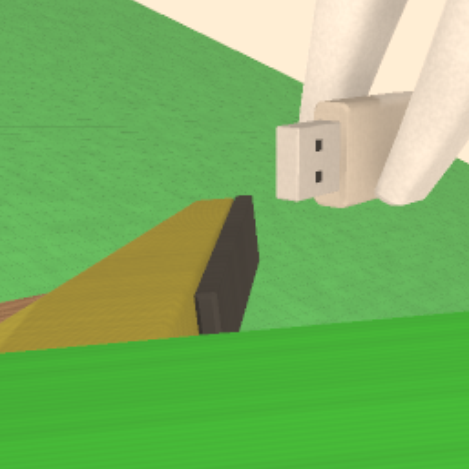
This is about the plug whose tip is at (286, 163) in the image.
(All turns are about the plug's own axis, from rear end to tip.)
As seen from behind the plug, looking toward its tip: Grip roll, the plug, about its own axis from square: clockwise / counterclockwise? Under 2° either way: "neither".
Clockwise
